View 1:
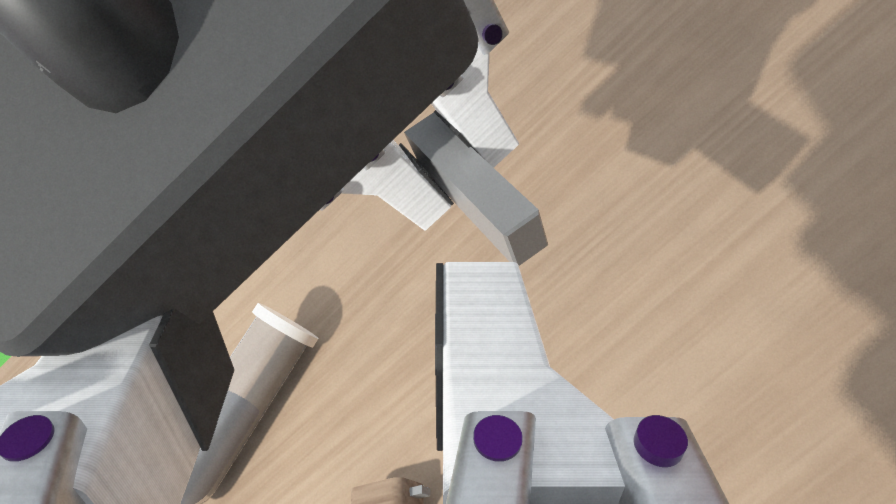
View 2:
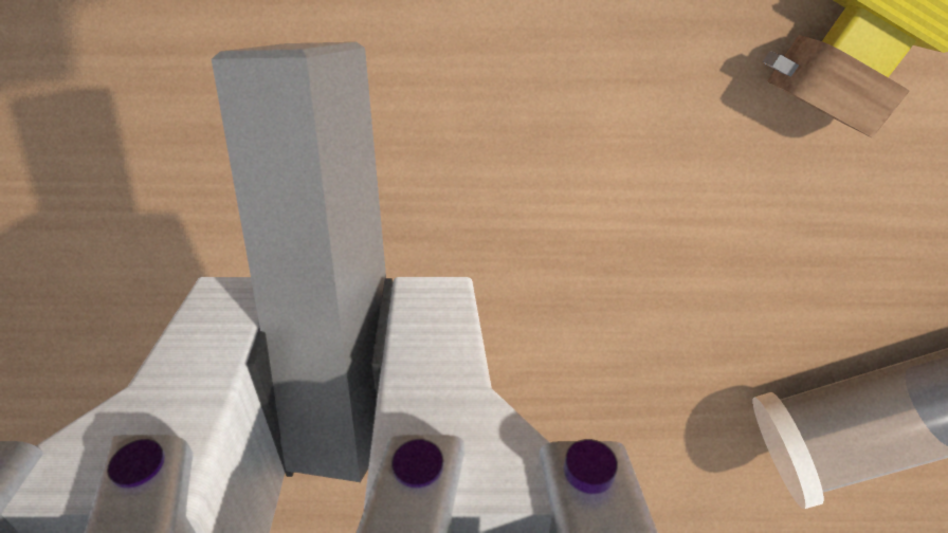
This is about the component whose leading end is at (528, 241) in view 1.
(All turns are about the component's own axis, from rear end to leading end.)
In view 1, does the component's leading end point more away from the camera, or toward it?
Toward

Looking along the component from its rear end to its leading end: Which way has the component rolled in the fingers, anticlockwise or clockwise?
Anticlockwise

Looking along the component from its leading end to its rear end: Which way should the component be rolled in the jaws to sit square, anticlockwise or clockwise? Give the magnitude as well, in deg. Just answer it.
14° anticlockwise
